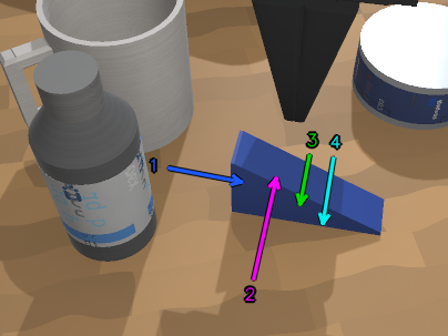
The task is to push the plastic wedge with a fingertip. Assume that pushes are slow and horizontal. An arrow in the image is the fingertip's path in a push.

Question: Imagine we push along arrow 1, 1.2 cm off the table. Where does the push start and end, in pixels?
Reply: From (168, 168) to (241, 181)

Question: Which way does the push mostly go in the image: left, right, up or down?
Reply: right

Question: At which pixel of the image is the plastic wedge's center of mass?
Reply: (288, 188)

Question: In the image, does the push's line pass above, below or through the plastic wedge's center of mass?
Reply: Through it

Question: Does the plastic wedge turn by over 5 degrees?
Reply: No.
